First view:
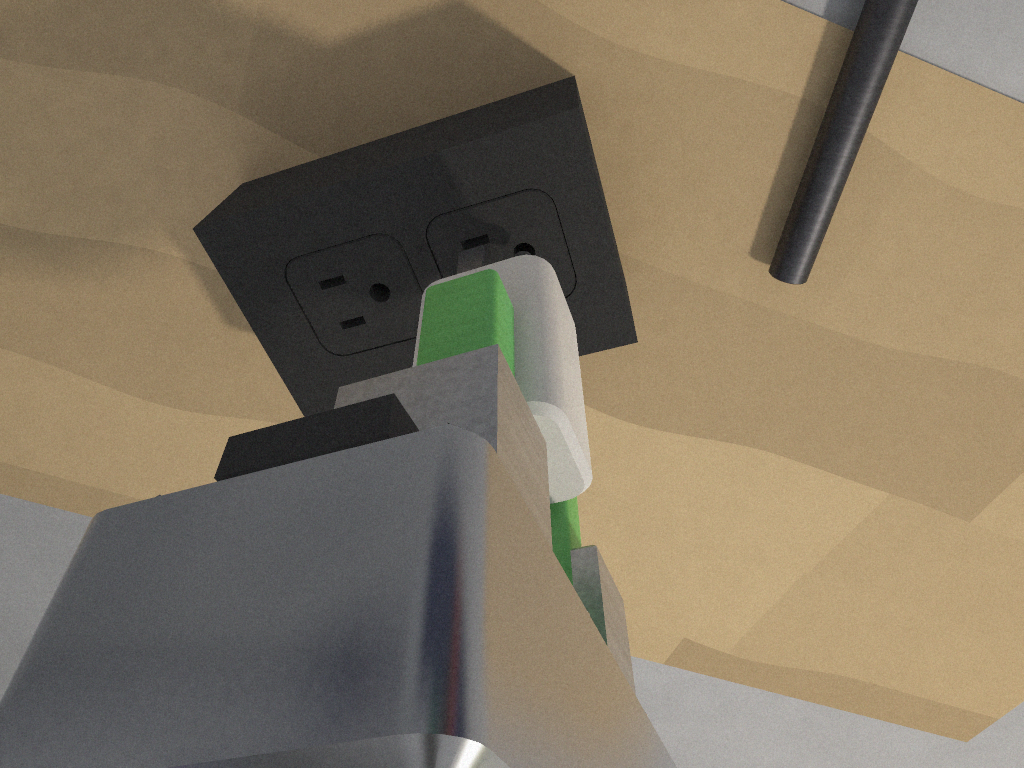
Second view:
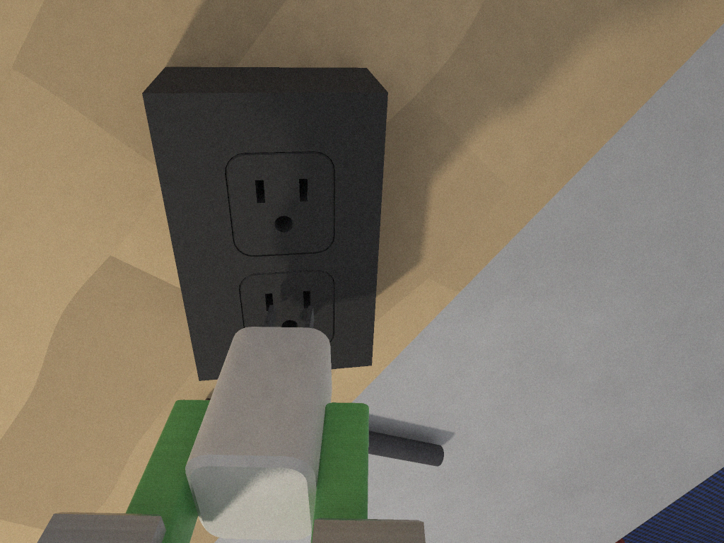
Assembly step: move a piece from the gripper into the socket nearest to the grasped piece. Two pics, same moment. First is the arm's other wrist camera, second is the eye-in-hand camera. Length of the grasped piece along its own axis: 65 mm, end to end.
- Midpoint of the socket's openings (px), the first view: [502, 259]
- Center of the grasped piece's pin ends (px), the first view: [500, 264]
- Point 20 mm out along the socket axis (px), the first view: [497, 295]
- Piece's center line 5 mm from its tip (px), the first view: [500, 276]
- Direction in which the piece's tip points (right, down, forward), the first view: [-0.01, -0.70, 0.71]
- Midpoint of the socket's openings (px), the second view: [289, 313]
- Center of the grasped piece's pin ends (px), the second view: [293, 324]
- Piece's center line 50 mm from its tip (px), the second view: [265, 449]
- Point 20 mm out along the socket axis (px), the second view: [291, 351]
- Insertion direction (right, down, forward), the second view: [-0.16, -0.53, 0.83]
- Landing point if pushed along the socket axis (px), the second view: [292, 313]
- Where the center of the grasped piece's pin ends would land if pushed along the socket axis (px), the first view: [502, 254]
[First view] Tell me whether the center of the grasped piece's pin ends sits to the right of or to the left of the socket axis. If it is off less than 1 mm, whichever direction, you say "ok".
ok
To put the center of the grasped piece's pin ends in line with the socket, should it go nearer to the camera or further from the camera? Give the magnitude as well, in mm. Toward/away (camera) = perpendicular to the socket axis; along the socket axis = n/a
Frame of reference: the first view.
Further, 1.3 mm
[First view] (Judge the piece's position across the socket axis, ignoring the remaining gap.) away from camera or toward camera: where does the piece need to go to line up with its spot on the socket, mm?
away from camera, 1.3 mm
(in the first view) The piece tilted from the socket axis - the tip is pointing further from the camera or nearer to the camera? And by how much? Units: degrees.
Nearer, 10°
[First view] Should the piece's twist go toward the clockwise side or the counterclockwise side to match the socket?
clockwise
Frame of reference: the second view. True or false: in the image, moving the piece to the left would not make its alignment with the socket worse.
True
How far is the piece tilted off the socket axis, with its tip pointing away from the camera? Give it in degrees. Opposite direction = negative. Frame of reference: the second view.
0
